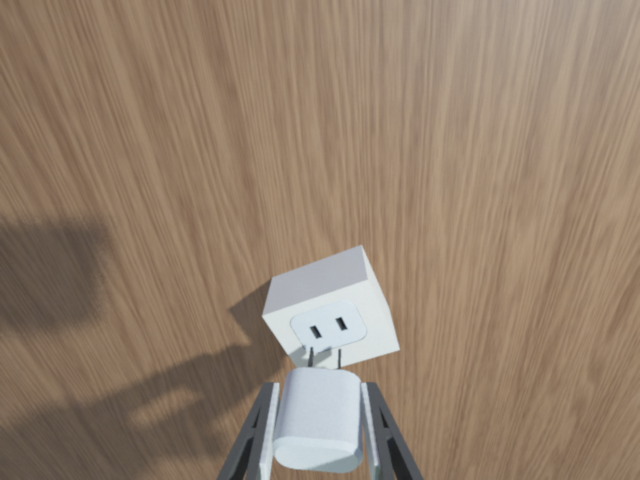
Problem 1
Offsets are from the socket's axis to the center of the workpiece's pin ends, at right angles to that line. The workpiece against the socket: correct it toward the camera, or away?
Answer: toward the camera
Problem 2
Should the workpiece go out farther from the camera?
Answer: No
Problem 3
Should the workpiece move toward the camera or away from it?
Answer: toward
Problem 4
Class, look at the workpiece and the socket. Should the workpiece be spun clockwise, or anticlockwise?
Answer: anticlockwise
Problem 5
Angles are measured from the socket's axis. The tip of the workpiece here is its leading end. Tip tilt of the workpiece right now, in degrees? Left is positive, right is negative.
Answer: -4°
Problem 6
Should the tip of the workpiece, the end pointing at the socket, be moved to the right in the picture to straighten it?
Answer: No
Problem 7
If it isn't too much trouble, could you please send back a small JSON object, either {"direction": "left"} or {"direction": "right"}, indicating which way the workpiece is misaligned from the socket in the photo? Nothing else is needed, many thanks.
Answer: {"direction": "left"}
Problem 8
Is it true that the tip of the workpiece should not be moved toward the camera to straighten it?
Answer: Yes
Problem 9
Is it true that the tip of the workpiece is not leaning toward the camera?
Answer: No
